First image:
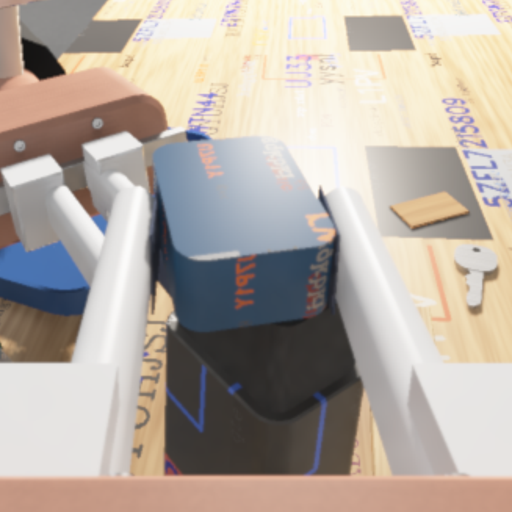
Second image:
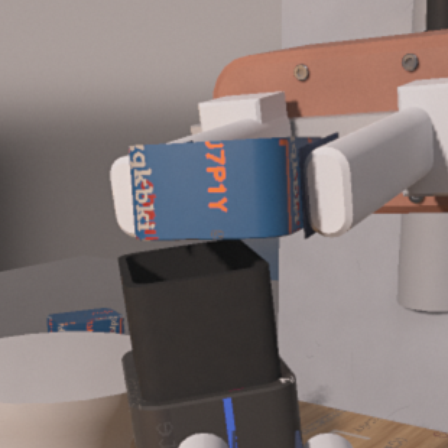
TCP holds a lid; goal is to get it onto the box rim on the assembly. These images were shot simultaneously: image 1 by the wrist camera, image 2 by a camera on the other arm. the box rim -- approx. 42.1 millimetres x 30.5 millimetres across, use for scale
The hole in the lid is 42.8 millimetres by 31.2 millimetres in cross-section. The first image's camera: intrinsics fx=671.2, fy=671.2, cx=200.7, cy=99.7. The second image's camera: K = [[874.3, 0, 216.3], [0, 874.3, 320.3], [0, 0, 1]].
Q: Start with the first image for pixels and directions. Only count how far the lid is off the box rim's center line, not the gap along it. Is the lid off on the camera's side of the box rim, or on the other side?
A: the camera's side
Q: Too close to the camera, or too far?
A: Too close.
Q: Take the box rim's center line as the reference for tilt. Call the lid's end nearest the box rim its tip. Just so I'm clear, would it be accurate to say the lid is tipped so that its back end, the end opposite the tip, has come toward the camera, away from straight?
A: Yes
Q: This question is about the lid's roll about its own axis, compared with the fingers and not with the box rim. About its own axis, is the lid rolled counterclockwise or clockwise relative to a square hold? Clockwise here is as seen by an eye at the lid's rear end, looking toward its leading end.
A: Counterclockwise
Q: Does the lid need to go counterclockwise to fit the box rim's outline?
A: Yes
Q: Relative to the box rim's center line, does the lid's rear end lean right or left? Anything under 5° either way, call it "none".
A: none
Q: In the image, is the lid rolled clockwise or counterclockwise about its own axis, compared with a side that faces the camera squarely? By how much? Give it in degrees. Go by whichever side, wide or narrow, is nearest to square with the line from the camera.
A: Counterclockwise, 14.5°
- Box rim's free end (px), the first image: (269, 261)
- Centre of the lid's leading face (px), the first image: (233, 255)
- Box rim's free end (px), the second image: (187, 260)
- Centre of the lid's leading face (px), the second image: (235, 228)
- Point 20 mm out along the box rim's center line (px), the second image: (175, 171)
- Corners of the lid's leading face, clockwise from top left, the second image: (125, 241), (196, 220), (328, 217), (286, 238)
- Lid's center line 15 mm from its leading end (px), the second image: (231, 160)
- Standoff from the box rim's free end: 5.7 mm
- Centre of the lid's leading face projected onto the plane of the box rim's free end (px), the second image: (238, 253)
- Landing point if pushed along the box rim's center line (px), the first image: (232, 275)
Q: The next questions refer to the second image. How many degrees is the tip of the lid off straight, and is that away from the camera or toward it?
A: 3.7°, toward the camera
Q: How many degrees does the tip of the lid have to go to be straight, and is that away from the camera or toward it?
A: 3.7°, away from the camera
